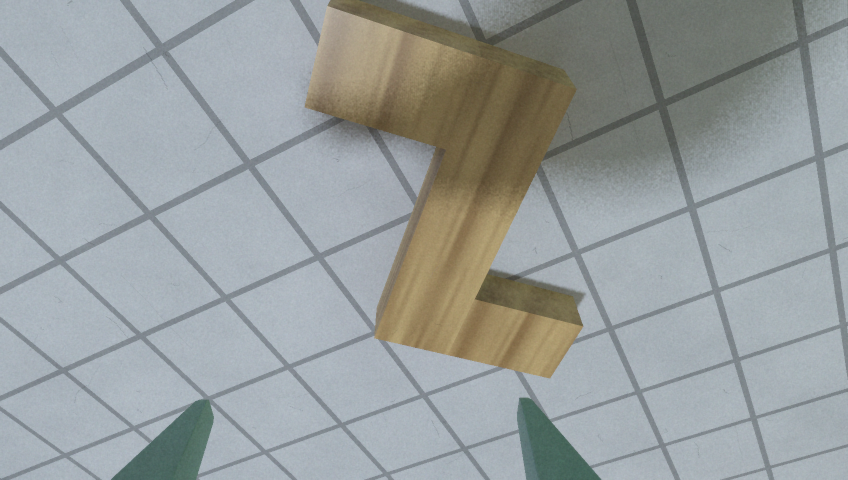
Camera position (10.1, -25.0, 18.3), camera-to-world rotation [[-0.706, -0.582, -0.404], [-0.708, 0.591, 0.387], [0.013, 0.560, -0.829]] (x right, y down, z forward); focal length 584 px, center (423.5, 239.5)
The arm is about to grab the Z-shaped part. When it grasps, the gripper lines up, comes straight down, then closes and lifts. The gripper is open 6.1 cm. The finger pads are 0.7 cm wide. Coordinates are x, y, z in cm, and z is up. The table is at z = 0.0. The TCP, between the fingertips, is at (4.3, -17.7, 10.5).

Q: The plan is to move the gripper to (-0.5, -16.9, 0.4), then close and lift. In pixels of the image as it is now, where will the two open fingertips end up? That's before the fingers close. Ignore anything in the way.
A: (382, 264) and (542, 264)

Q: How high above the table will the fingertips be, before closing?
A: 0.4 cm

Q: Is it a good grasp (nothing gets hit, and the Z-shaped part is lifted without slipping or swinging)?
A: Yes

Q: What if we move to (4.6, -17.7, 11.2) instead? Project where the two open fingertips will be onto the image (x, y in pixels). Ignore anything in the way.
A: (183, 433) and (512, 431)

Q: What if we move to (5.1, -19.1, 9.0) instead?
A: (239, 296) and (537, 295)
